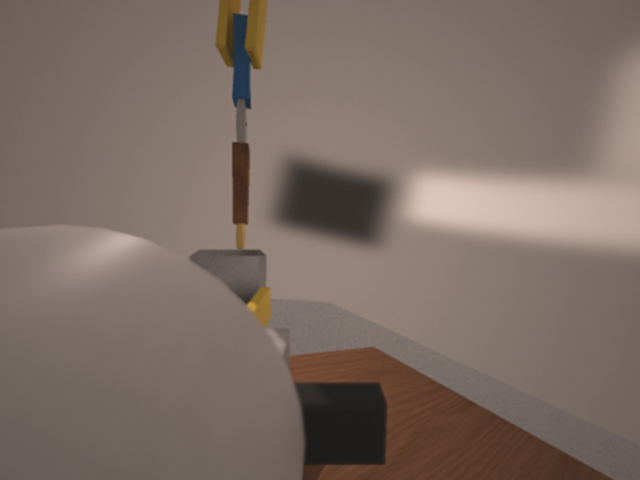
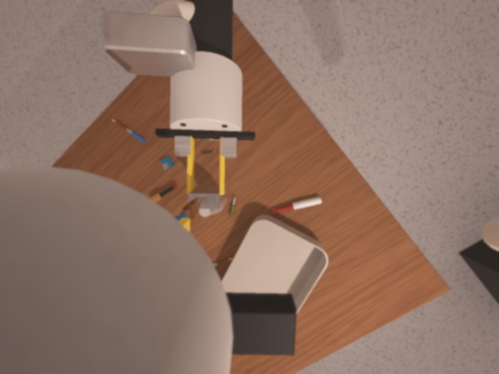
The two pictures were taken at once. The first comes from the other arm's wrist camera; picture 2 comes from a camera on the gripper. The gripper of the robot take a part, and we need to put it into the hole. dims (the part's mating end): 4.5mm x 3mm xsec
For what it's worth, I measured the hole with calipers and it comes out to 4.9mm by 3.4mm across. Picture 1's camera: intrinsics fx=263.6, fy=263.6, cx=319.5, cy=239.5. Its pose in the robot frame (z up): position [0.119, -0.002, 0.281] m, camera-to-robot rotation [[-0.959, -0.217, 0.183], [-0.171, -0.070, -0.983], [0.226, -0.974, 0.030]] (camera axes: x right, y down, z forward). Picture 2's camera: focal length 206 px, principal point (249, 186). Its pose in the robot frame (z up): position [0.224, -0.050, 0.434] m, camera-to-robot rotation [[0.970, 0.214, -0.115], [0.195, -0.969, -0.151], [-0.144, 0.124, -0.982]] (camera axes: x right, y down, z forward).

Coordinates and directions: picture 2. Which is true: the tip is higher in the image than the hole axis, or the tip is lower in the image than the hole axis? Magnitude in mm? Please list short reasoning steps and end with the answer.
Tip at (198, 200), hole at (198, 202)
Gap along the axis ≈ 0.1 mm
Pushed straight in, it lands at (198, 200)
Its miss has a component of 1.4 px up in the image
Scale that way ≈ 1.18 px/mm
Offset = 1.4 / 1.18 = 1.2 mm
Answer: 1.2 mm higher
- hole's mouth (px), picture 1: (240, 249)
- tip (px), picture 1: (240, 249)
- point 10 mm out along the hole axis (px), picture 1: (241, 223)
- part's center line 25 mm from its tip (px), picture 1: (241, 184)
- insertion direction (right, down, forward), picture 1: [0.00, 1.00, -0.04]
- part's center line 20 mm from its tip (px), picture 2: (193, 206)
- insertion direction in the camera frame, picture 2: [-0.08, -0.14, 0.99]
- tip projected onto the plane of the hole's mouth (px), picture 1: (240, 249)
